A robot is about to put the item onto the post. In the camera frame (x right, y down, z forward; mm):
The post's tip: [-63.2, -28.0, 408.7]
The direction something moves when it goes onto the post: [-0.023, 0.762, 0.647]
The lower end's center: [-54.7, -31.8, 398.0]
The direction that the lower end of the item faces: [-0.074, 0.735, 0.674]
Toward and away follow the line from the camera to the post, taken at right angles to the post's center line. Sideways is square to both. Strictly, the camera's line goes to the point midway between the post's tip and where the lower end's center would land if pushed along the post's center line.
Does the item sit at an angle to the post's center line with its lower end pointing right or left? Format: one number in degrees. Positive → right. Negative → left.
-3
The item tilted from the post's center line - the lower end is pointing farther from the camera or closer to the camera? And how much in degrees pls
3° farther
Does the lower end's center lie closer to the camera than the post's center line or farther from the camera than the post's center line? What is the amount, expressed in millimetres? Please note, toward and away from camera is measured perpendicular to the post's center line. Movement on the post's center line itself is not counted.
7 mm closer
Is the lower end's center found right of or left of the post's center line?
Right
